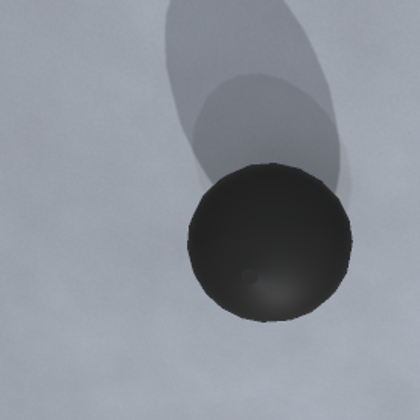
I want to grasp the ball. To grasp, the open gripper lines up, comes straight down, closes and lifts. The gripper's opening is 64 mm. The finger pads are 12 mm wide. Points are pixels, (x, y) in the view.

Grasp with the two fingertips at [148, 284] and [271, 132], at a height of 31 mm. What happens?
It slips out as the fingers close.
